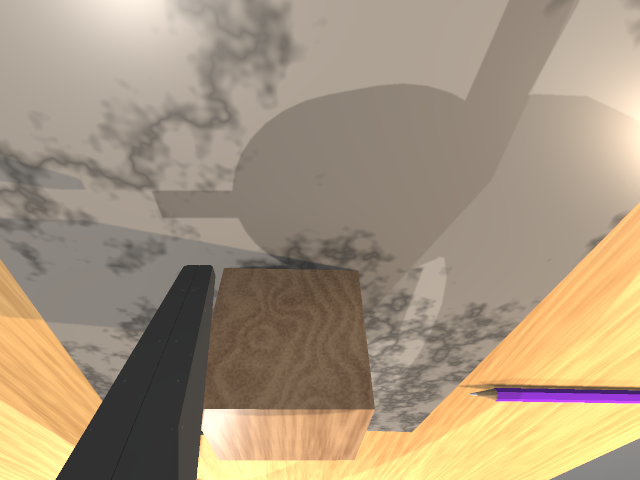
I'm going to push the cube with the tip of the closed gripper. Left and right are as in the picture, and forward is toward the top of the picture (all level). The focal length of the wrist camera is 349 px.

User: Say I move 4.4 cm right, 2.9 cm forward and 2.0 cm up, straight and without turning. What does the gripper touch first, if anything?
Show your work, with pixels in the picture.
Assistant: Path of the gripper's tip: (200, 268) to (339, 248)
Height above the table: 2.7 cm to 4.6 cm
Nothing is in the way.
Answer: Nothing

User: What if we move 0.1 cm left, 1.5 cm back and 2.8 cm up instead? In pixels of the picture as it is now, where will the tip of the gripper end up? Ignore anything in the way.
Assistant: (188, 372)
